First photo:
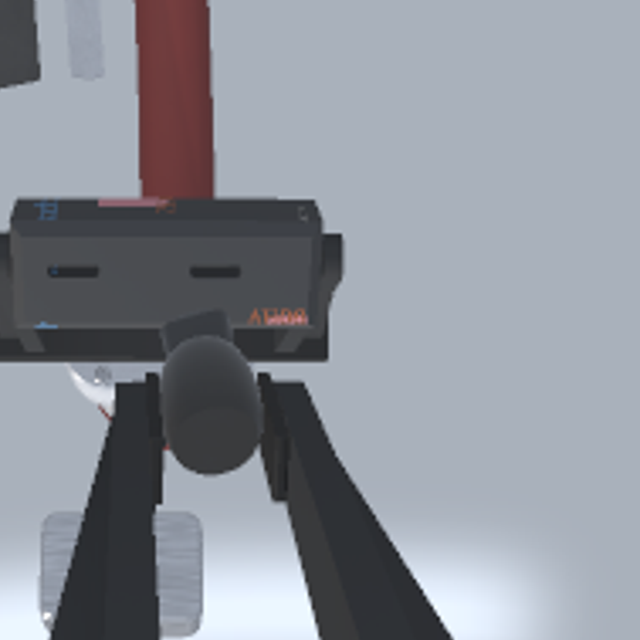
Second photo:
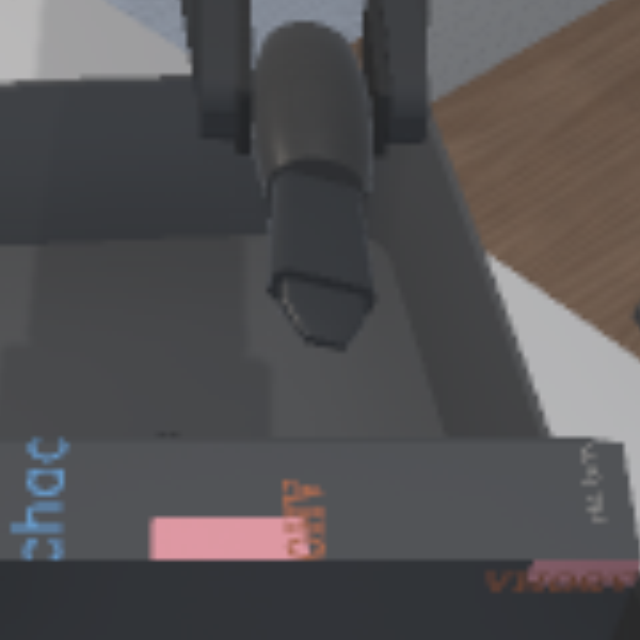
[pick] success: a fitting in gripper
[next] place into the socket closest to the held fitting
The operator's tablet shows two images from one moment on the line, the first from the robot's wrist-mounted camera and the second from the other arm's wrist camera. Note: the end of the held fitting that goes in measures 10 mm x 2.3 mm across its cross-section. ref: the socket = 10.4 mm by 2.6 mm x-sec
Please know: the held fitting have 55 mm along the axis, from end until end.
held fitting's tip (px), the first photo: [193, 314]
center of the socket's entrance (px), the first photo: [216, 271]
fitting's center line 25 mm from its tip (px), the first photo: [202, 363]
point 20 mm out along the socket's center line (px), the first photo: [221, 313]
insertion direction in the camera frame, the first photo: [0.00, -0.47, 0.88]
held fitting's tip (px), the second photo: [325, 343]
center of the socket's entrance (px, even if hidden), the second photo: [387, 502]
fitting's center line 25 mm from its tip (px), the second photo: [316, 198]
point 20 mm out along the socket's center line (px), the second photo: [375, 352]
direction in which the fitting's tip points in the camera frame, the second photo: [-0.02, 0.77, -0.63]
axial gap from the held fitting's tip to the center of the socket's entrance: 21.7 mm
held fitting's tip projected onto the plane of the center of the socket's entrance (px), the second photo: [335, 506]
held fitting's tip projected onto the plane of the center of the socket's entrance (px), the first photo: [189, 268]

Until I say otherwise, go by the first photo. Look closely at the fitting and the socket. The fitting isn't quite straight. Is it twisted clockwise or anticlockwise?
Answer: anticlockwise

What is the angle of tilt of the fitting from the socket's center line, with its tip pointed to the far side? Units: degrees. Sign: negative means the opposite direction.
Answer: 6.0

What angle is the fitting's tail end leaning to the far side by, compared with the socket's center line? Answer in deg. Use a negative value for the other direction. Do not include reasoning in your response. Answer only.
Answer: -6.0

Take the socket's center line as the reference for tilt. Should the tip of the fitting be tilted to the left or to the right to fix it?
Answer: The tip should be tilted to the right.

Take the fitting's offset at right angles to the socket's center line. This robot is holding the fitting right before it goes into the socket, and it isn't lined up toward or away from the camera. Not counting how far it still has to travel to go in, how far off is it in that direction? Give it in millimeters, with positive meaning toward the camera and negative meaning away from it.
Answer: +1.3 mm

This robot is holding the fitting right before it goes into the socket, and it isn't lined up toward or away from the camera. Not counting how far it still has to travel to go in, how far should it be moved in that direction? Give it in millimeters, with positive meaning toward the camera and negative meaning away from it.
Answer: -1.3 mm

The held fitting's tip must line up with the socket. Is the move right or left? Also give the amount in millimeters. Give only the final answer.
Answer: 5.2 mm right

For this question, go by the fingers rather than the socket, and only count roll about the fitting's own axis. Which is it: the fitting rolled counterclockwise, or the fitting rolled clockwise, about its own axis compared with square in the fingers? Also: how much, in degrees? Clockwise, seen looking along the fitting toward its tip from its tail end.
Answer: 15.9° counterclockwise
